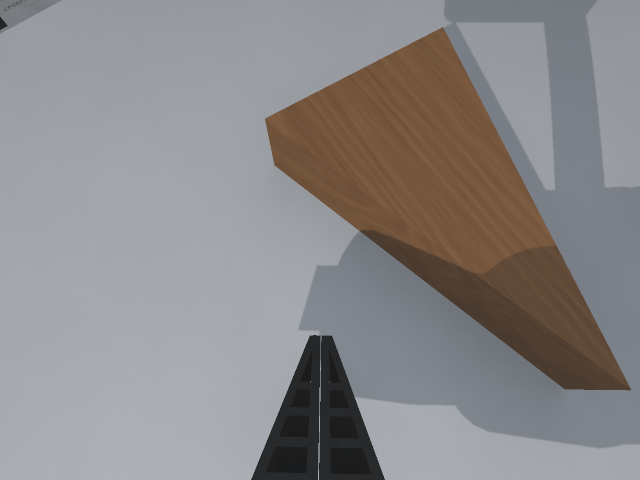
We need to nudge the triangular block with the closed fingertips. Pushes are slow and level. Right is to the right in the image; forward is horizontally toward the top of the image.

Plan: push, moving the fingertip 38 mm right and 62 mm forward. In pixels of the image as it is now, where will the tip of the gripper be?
(429, 161)

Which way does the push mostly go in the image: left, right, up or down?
up

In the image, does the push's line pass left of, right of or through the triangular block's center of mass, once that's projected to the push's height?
Through it

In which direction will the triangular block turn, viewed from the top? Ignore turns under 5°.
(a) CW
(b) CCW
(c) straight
c

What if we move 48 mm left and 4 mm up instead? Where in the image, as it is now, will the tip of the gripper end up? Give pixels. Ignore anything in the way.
(150, 345)

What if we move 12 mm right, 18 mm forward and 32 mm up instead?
(373, 255)

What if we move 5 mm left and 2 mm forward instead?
(305, 340)
